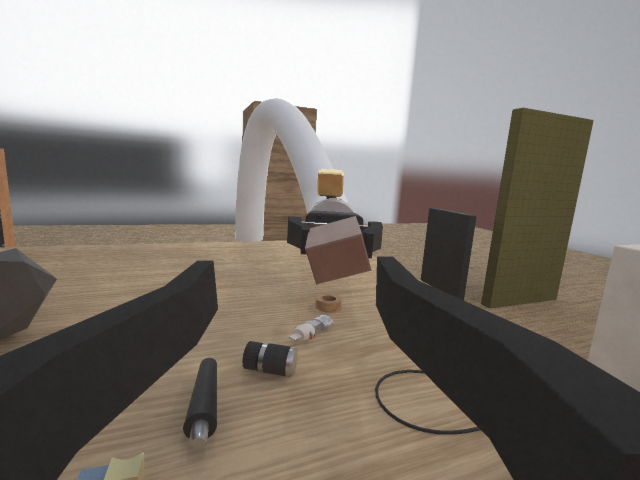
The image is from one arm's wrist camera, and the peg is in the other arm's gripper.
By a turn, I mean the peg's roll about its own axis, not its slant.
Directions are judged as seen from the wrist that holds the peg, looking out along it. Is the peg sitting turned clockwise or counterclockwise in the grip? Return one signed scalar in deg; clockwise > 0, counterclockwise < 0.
19

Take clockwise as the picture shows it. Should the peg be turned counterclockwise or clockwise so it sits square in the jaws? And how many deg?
clockwise, 19 deg
